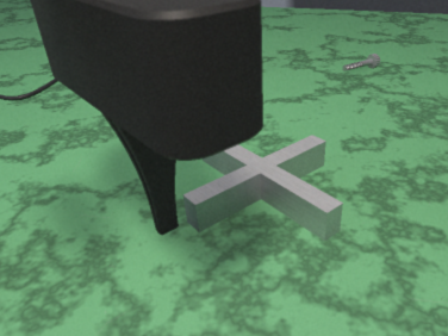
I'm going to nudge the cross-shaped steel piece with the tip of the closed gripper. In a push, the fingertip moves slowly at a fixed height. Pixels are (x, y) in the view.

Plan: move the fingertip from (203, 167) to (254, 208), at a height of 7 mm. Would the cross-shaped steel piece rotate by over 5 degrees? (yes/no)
yes
